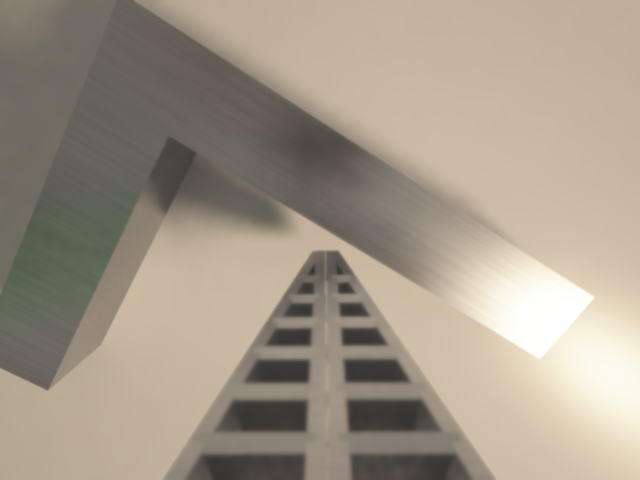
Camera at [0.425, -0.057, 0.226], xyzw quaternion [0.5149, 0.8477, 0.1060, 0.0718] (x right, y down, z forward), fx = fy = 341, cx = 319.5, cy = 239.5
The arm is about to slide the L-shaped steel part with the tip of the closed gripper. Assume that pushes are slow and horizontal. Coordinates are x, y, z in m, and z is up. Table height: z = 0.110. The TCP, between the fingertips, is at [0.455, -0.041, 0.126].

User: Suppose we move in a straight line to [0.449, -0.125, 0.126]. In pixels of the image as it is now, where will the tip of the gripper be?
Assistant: [69, 112]

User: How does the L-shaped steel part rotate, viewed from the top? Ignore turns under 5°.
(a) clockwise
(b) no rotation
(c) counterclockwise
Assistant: b

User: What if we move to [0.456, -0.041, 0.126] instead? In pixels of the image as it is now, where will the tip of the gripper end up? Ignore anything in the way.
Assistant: [324, 265]
